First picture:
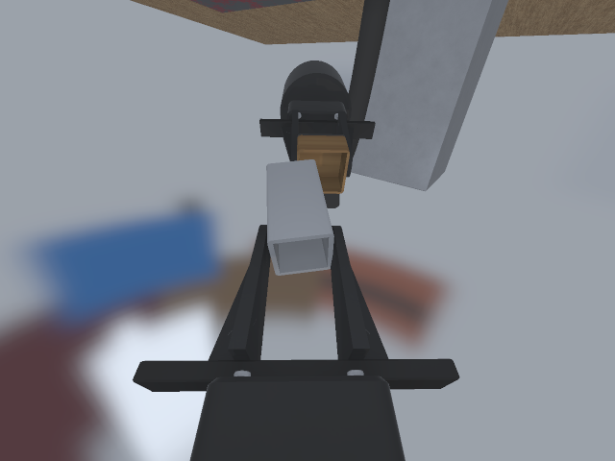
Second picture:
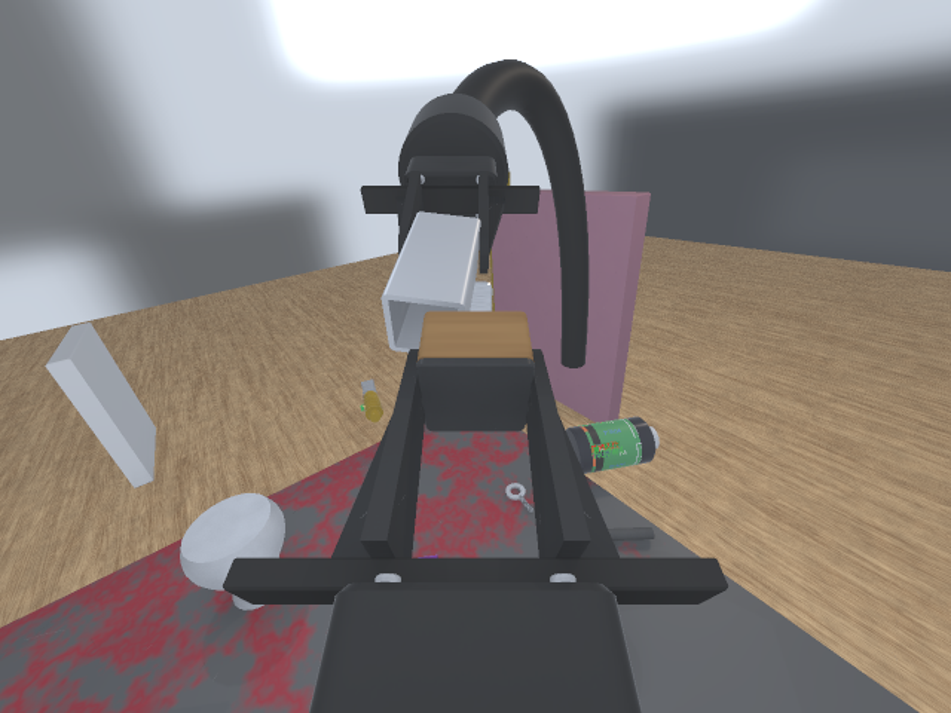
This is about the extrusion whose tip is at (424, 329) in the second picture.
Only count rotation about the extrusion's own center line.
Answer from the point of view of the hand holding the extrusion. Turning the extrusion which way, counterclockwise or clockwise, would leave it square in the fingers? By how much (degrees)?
4° clockwise
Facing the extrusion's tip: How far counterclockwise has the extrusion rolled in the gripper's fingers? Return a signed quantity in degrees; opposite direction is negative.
-4
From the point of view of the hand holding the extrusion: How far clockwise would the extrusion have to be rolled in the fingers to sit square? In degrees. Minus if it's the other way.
4
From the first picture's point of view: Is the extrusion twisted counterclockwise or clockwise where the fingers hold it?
counterclockwise
